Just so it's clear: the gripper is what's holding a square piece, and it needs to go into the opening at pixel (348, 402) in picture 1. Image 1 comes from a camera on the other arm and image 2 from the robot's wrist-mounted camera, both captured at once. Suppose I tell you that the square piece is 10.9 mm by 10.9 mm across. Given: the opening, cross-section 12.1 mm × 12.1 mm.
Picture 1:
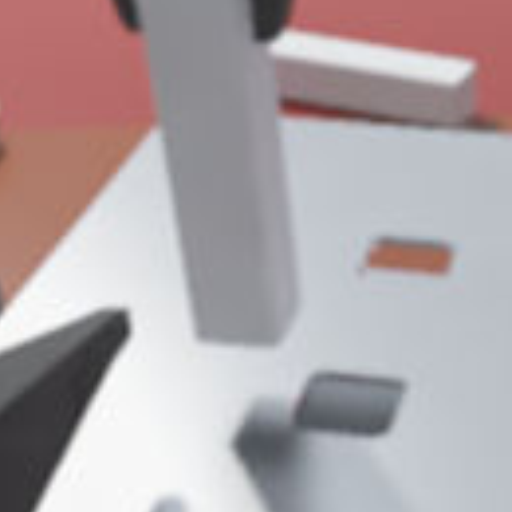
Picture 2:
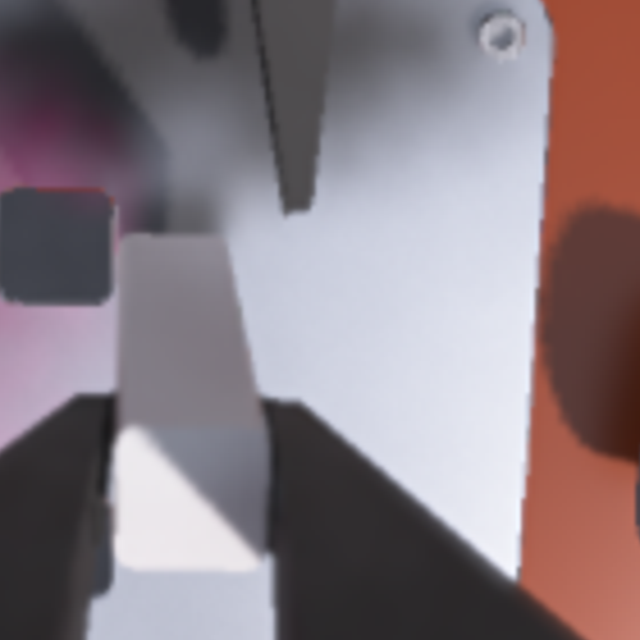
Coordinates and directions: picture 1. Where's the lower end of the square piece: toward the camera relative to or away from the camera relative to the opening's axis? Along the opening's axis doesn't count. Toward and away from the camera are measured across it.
Away
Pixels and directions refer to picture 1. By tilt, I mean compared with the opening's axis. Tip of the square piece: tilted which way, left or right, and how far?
2.3° to the right
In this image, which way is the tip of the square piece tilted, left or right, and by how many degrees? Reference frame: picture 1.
Right, 2.3 degrees
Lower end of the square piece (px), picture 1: (249, 321)
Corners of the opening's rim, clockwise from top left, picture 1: (313, 368), (408, 378), (386, 438), (286, 427)
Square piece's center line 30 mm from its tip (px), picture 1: (215, 91)
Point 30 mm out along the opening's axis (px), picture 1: (336, 182)
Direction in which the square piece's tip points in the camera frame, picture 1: [0.07, 0.85, 0.52]
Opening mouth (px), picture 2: (54, 246)
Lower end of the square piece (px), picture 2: (172, 288)
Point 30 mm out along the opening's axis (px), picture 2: (29, 328)
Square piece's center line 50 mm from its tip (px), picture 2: (188, 463)
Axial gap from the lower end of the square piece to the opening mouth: 0.0091 m
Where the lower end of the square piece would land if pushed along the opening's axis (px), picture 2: (173, 265)
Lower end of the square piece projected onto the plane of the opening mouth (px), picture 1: (254, 382)
